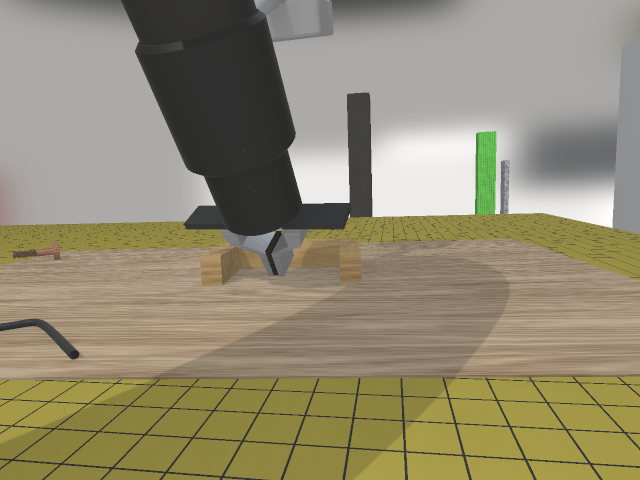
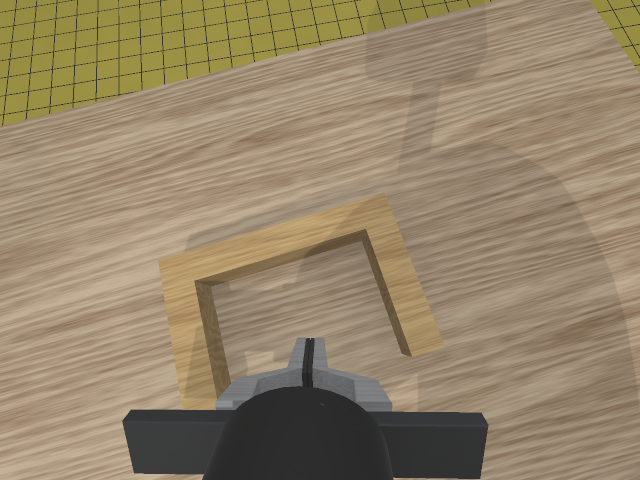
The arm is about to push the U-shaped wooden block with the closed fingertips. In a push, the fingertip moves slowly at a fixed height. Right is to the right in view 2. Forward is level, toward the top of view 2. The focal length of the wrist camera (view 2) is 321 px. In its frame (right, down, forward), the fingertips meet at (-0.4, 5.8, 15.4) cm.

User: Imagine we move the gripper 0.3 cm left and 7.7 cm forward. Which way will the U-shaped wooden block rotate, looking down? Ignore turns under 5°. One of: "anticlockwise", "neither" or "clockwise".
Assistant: anticlockwise

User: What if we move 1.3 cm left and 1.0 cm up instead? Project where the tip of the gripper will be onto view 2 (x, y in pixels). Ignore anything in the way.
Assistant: (281, 361)
